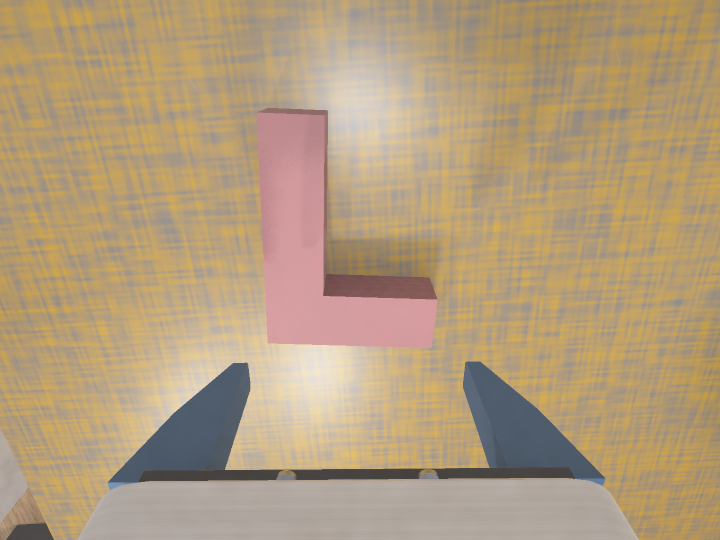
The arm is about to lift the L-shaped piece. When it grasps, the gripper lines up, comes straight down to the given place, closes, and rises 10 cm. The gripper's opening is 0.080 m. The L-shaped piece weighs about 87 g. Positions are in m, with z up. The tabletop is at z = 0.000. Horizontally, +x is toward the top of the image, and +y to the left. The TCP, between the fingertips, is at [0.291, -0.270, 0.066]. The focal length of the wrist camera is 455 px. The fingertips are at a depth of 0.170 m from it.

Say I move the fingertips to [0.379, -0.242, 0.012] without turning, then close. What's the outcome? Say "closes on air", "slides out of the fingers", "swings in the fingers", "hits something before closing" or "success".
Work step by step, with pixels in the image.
Open fingertips: [188, 111] and [387, 111]
Their height above the table: 0.012 m
Way in: clear.
The fingers overlap it by 0.012 m from their tips.
Width at the pads: 0.025 m
Once gripped, the pads press on it head-on.
Weight: about 87 g
Center of mass: [325, 259], 0.064 m horizontally from the middle of where it's gripped
The pads can hold that.
Answer: success

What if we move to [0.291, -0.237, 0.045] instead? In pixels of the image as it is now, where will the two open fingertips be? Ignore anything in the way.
[182, 343] and [375, 342]

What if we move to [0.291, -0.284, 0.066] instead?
[287, 374] and [501, 373]
